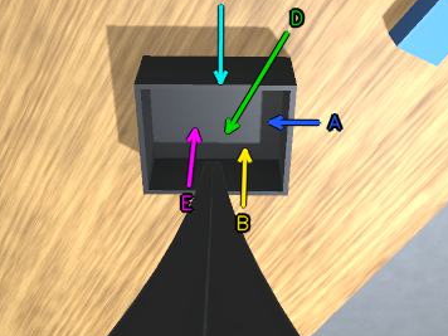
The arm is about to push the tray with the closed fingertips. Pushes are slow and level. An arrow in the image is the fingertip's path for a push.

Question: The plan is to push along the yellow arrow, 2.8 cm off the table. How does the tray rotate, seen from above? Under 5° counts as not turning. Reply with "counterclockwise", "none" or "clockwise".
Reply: counterclockwise
